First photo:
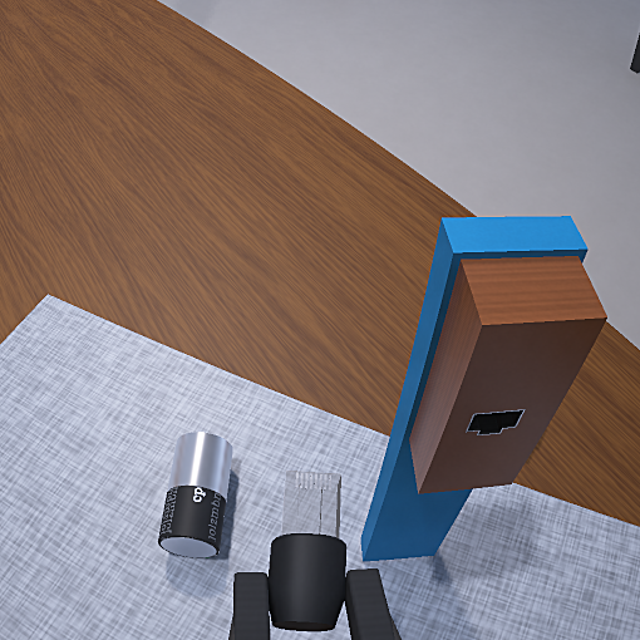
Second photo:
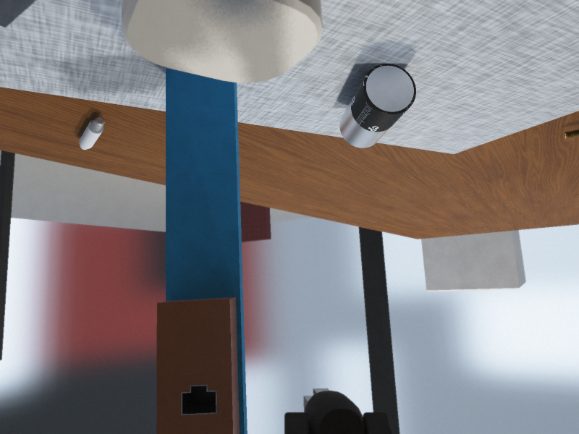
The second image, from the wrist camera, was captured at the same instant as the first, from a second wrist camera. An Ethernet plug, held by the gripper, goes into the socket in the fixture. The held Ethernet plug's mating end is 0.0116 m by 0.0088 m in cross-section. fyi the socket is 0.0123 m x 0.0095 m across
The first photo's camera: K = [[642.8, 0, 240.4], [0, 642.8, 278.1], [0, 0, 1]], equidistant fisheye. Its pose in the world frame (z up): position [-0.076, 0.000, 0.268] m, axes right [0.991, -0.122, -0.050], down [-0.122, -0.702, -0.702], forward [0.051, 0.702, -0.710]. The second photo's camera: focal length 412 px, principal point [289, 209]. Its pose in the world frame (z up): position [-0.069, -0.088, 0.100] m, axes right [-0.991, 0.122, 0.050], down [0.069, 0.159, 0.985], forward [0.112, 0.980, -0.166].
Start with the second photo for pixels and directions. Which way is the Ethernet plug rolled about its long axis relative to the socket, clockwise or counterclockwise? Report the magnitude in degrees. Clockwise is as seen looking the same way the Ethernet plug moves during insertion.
3° clockwise
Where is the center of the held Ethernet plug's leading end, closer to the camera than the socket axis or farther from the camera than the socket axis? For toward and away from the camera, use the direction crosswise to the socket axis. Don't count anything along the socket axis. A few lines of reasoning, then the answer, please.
The second photo: leading end at [320, 405], socket at [199, 402]
The first photo: leading end at [312, 477], socket at [495, 420]
Let g be the gap along the axis, d the offset away from the second photo's camera, and s the offset to the right in the second photo
s ≈ 41.8 mm
In the second photo it looks -22.7 mm out along the axis: 0.33 g + 0.88 d - 0.35 s = -22.7
In the first photo it looks 1.7 mm out along the axis: 0.88 g - 0.37 d - 0.31 s = 1.7
Solving: g = 11.1 mm, d = -13.3 mm
=> Closer
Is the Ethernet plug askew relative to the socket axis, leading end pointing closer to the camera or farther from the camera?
Farther
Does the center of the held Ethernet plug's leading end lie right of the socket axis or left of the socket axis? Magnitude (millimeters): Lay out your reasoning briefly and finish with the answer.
Leading end at [320, 405], socket at [199, 402]
Gap along the axis ≈ 11.3 mm
Pushed straight in, it lands at [318, 396]
Its miss has a component of 113.9 px right
Scale that way ≈ 2.72 px/mm
Offset = 113.9 / 2.72 = 41.9 mm
=> 41.9 mm right
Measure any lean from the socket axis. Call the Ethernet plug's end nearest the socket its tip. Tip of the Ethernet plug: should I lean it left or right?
Right.
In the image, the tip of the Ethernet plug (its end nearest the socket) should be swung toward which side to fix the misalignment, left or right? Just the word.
right
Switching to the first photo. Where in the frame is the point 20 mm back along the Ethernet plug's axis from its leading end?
[307, 566]
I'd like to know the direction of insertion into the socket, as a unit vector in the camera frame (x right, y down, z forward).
[0.00, -0.71, 0.70]
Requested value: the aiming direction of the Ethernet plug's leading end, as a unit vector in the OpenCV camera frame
[0.10, -0.76, 0.64]
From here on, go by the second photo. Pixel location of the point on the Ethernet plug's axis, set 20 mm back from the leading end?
[332, 420]
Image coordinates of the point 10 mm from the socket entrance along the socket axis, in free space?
[192, 411]
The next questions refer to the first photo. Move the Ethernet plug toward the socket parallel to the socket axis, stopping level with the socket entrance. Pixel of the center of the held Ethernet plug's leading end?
[309, 433]
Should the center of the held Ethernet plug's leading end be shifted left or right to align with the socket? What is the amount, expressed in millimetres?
42.6 mm right
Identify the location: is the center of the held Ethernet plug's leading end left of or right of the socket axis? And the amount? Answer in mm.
42.6 mm left
